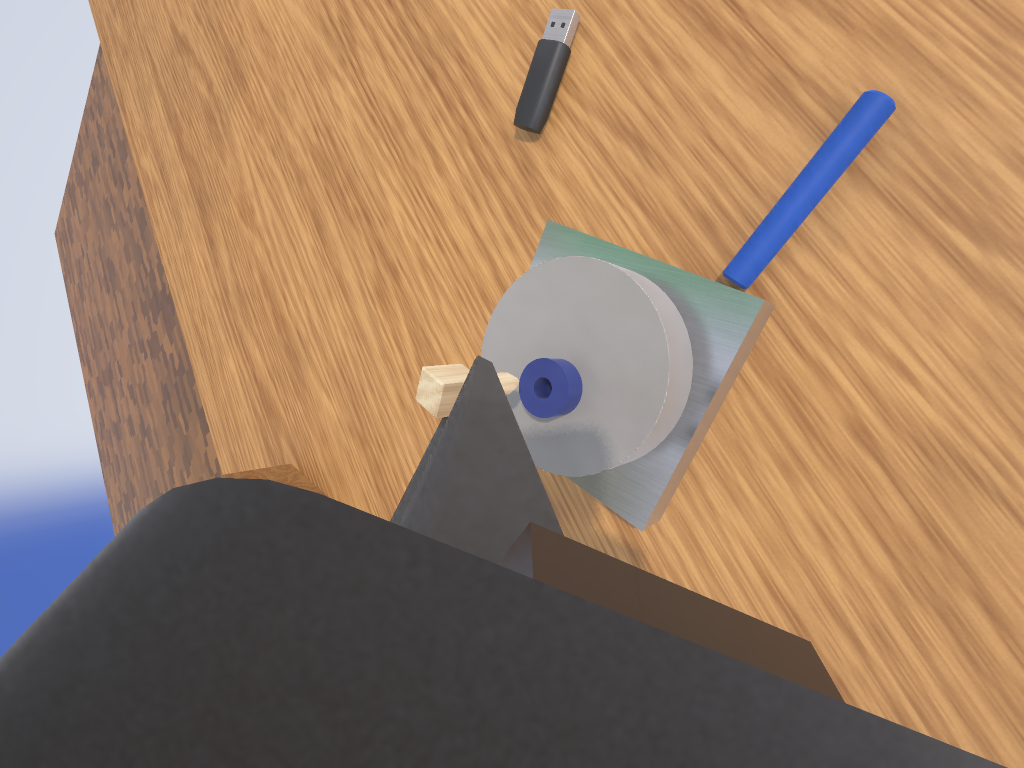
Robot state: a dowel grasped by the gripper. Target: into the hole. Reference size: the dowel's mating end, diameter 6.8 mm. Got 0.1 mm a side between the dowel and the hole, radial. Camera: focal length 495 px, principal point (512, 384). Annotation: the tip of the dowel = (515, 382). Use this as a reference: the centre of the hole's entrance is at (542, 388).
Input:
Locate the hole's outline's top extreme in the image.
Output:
(542, 377)
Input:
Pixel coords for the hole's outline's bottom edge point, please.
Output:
(543, 399)
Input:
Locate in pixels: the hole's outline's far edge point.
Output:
(533, 388)
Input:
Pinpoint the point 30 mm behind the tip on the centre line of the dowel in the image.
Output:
(435, 391)
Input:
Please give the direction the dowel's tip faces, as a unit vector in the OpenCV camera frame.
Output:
[0.71, -0.09, 0.70]
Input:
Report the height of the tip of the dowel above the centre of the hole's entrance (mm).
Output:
10.4 mm
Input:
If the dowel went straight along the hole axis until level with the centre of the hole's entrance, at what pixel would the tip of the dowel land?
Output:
(535, 381)
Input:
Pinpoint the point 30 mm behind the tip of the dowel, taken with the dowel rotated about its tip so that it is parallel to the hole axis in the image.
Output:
(445, 385)
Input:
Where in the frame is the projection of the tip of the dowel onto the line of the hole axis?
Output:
(523, 389)
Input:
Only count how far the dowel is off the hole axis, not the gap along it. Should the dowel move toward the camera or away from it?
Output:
toward
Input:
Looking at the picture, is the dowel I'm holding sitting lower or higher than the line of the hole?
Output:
higher
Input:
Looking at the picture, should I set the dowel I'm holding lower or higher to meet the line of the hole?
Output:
lower
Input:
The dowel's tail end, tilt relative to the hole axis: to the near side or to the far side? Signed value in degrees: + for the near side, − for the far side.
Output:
-8
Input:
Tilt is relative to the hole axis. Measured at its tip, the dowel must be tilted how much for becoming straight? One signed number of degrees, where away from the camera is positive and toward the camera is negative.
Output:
+8°
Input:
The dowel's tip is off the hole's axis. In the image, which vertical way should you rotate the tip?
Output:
Down
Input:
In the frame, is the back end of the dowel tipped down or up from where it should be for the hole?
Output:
down
